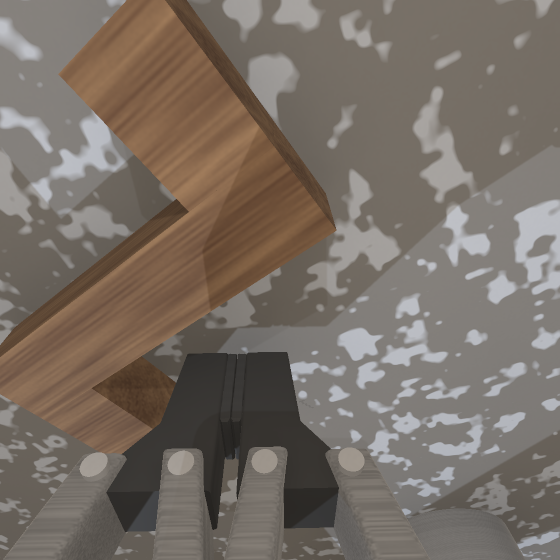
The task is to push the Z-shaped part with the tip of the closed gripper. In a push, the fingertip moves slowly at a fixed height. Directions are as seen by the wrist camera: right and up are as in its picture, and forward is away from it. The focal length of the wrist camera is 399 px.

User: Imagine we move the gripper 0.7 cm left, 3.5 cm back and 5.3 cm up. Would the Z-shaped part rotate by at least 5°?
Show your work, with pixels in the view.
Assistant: The push goes from (239, 373) to (174, 96).
In the view, it goes mostly up.
The center of mass is at (144, 288).
The push's line passes right of the center of mass.
Pushing up, right of the center of mass, turns it counterclockwise.
Answer: Yes

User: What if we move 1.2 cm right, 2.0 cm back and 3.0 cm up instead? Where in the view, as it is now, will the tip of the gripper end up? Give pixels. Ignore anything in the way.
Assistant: (290, 247)

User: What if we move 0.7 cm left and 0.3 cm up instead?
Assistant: (209, 359)
